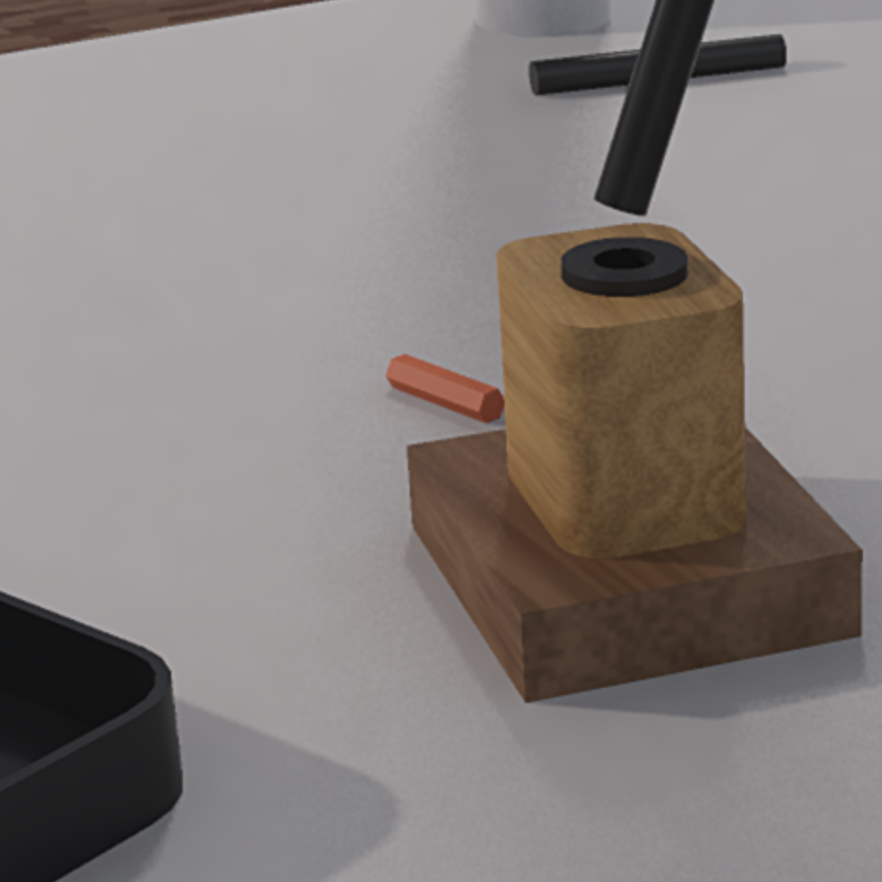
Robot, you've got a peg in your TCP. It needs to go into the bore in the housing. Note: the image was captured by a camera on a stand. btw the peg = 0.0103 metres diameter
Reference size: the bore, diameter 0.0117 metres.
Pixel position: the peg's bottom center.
(619, 207)
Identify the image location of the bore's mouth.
(624, 258)
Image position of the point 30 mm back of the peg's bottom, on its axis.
(668, 52)
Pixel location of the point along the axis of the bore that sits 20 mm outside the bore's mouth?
(620, 157)
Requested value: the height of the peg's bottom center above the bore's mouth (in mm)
10.6 mm
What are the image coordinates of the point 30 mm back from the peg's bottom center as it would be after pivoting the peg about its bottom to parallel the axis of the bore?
(614, 50)
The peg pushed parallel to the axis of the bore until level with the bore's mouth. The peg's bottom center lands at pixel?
(621, 260)
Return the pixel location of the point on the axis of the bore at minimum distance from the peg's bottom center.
(622, 205)
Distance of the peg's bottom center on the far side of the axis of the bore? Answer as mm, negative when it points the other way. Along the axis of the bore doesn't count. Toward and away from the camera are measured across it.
-0.9
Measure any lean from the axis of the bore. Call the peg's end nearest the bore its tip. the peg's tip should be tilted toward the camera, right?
no
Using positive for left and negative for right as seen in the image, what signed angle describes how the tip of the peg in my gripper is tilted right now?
19.3°
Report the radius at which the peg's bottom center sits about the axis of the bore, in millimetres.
1.0 mm
